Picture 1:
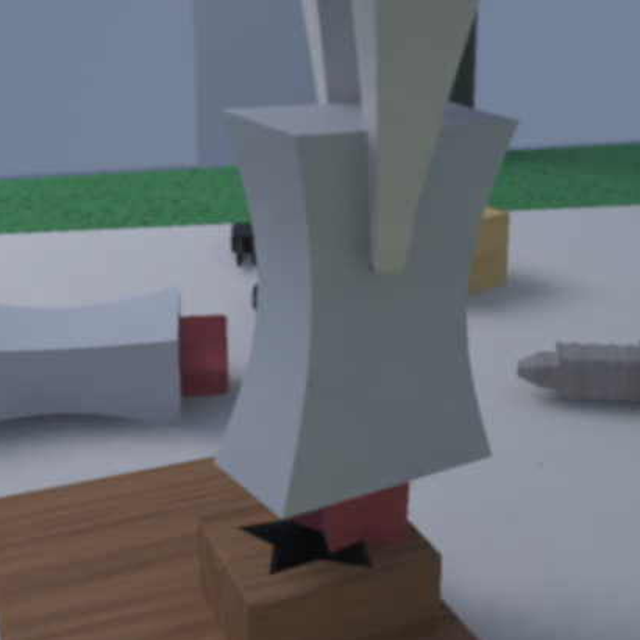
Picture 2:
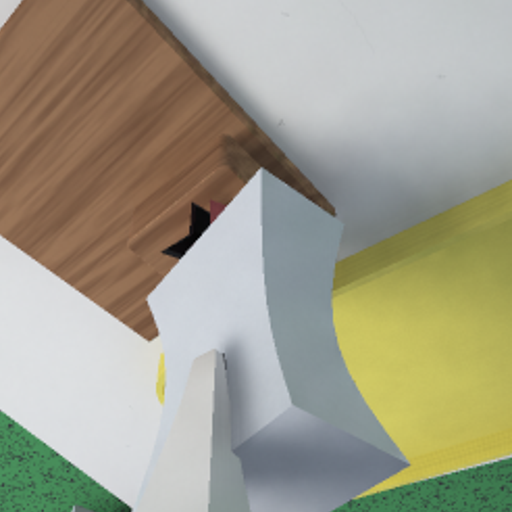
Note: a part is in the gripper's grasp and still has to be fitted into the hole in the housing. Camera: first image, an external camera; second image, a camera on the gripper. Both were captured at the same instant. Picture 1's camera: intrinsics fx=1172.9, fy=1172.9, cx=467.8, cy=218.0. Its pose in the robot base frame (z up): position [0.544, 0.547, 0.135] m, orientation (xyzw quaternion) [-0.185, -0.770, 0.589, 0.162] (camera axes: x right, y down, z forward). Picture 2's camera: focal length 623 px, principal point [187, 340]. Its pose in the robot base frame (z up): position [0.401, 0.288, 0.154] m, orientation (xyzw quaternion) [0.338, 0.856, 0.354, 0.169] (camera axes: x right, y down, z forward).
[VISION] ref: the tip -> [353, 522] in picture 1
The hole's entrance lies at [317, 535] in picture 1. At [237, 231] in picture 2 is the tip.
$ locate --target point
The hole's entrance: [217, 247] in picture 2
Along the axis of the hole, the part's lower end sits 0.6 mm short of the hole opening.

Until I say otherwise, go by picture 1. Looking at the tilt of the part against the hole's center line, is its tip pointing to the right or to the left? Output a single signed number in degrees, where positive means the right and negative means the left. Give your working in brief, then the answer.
Tip at [353, 522]
50 mm back along its center line: [365, 270]
If it were straight, that would be at [355, 270]
The difference has a component of 10.5 px to the right
At about 5.61 px/mm, that's 10.5 / 5.61 = 1.9 mm
Its back end leans asin(1.9 / 50) = 2° that way, so its tip points to the left
Final answer: -2
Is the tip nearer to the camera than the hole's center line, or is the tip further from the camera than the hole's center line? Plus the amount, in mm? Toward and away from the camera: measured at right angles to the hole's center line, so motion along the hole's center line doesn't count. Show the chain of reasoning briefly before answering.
Picture 1: tip at [353, 522], hole at [317, 535]
Picture 2: tip at [237, 231], hole at [217, 247]
Let g be the gap along the axis, d the offset away from picture 1's camera, and s the offset to the right in picture 1
s ≈ 6.7 mm
In picture 1 it looks 2.1 mm out along the axis: 0.87 g + 0.5 d - 0.01 s = 2.1
In picture 2 it looks -4.1 mm out along the axis: 0.61 g - 0.74 d - 0.29 s = -4.1
Solving: g = 0.6 mm, d = 3.4 mm
Final answer: further, 3.4 mm
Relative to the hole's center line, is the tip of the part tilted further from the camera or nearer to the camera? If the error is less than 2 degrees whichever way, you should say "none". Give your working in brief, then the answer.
Tip at [353, 522]
50 mm back along its center line: [365, 270]
If it were straight, that would be at [355, 270]
The difference has a component of 0.4 px further from the camera
At about 1.67 px/mm, that's 0.4 / 1.67 = 0.2 mm
Its back end leans asin(0.2 / 50) = 0° that way
Final answer: none
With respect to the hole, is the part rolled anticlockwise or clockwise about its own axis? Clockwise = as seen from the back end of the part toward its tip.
anticlockwise
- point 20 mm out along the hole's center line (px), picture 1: [317, 436]
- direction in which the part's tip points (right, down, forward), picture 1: [-0.07, 0.97, 0.24]
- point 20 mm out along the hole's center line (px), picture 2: [216, 298]
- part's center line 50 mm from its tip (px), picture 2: [247, 377]
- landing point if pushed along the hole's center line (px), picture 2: [237, 230]
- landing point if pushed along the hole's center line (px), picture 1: [353, 525]
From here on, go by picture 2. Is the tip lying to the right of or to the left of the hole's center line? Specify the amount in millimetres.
right, 5.1 mm
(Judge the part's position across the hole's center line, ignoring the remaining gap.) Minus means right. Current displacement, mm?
-5.1 mm
